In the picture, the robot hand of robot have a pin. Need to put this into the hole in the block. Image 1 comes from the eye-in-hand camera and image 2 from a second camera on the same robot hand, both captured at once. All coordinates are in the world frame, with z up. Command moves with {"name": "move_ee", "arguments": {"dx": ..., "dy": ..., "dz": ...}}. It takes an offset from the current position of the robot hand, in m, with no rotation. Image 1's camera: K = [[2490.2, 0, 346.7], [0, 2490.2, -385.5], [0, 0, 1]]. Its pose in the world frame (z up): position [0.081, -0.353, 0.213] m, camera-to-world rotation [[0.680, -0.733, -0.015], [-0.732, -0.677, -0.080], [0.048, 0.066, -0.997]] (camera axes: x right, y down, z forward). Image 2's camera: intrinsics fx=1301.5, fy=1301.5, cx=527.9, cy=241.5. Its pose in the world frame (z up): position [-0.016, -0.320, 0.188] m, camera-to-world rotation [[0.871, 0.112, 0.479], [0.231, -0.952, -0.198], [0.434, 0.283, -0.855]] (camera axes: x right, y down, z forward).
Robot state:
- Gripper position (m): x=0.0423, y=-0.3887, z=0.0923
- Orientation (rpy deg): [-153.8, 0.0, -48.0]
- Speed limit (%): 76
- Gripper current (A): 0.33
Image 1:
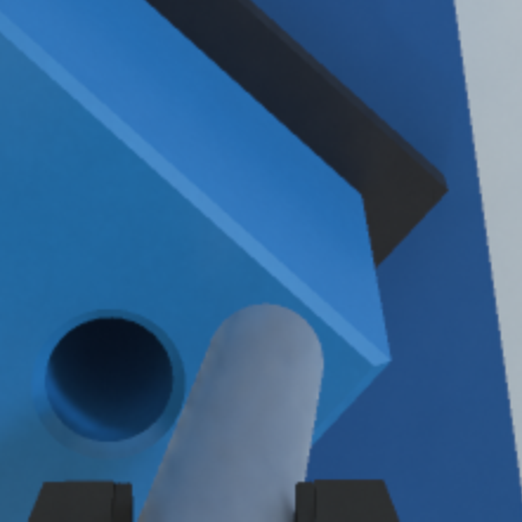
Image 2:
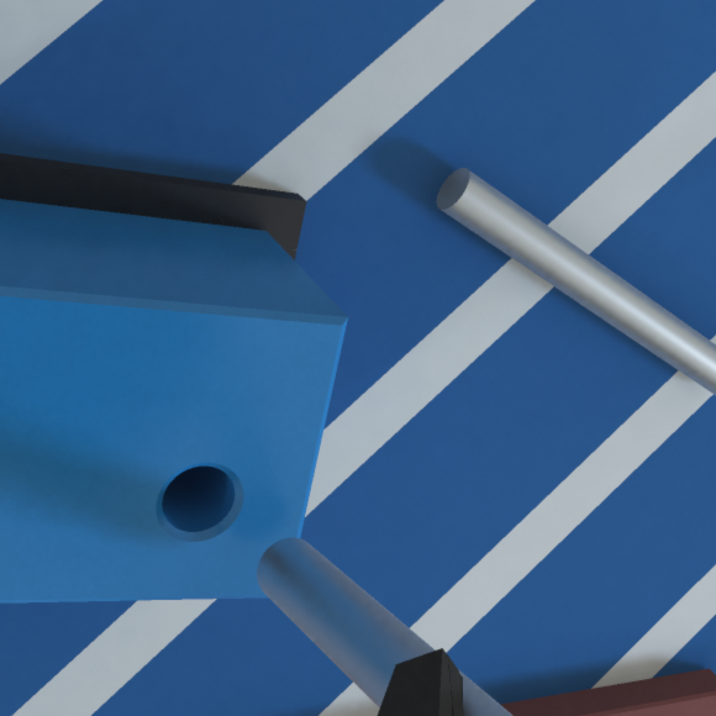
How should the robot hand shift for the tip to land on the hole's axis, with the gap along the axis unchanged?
{"name": "move_ee", "arguments": {"dx": -0.0101, "dy": 0.0052, "dz": 0.0000}}
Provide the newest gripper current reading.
0.33 A
